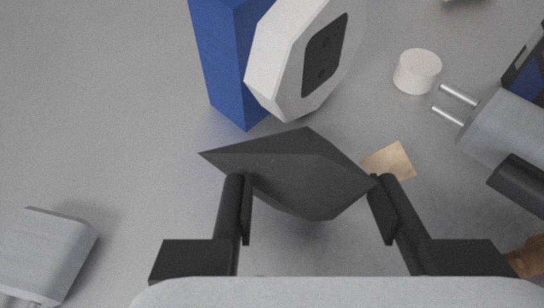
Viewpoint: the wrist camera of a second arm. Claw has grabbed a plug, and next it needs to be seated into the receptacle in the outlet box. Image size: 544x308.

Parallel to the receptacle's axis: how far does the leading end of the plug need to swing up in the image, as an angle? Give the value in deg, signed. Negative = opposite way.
0

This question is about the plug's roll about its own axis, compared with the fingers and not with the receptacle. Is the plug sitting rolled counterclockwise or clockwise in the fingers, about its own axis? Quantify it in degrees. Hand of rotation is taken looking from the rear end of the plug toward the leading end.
20° counterclockwise
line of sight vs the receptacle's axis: 65°

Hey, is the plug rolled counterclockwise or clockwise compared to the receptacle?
counterclockwise

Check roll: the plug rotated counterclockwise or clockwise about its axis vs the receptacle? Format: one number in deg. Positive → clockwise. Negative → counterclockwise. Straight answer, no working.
-20
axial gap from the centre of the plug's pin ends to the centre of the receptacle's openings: 52 mm
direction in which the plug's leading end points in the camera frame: [-0.72, -0.58, 0.39]
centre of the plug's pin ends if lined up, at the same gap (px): (421, 117)
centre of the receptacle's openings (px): (323, 58)

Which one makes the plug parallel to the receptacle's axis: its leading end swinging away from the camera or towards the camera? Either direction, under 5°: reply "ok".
ok
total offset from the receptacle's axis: 10 mm
